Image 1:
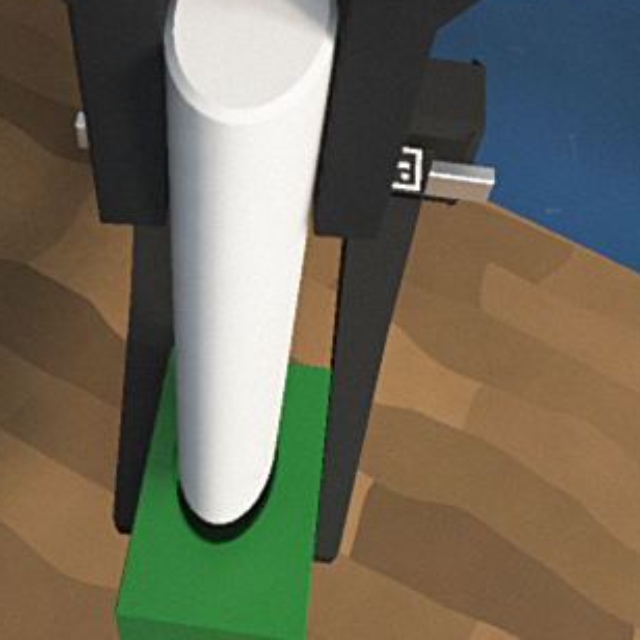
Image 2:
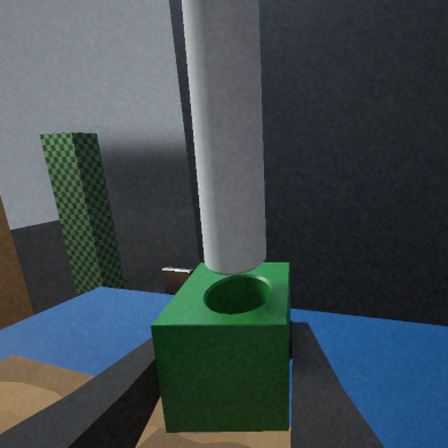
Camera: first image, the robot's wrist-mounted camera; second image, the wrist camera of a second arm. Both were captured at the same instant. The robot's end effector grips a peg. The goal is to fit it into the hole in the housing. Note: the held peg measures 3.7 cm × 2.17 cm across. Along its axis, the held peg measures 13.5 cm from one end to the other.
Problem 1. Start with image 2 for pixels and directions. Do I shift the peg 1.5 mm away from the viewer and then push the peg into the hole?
No. That move goes the wrong way. Move the peg 1.5 mm toward the viewer. Then guide it straight in.
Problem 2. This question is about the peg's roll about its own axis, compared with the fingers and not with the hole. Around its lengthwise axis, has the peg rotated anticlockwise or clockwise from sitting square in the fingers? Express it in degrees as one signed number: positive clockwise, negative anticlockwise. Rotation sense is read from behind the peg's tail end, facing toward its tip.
5
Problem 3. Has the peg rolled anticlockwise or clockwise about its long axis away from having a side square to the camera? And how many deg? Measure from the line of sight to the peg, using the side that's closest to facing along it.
9° clockwise
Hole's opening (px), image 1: (225, 458)
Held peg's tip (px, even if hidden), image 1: (227, 444)
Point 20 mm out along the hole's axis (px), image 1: (227, 424)
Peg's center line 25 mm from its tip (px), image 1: (230, 396)
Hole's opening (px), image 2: (239, 291)
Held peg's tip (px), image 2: (236, 259)
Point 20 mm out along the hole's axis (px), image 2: (235, 239)
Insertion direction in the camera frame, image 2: [0.00, 0.94, 0.33]
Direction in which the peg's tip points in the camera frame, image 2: [0.00, 0.94, 0.34]
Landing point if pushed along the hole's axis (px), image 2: (238, 290)
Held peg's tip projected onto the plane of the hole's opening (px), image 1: (226, 464)
